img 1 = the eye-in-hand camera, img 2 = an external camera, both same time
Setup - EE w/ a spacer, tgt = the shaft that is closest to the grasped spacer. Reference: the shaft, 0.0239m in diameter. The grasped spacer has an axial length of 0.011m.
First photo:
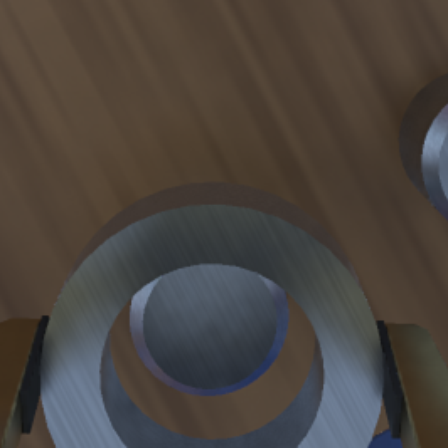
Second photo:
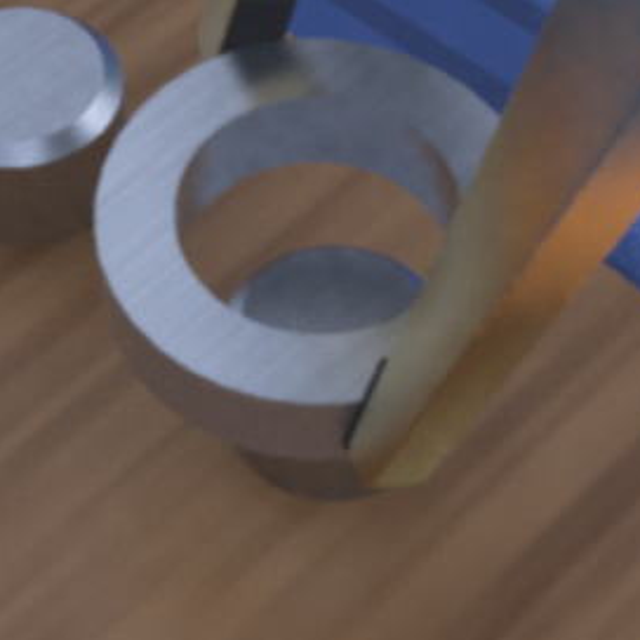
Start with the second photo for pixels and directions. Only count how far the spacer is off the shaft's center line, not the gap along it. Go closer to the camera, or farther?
Farther.

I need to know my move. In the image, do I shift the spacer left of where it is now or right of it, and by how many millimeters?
Right of it, 2 mm

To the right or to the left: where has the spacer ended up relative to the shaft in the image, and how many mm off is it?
To the left, 2 mm

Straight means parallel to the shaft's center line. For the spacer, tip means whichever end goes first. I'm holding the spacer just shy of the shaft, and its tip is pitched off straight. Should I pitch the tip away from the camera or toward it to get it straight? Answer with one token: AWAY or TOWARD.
TOWARD
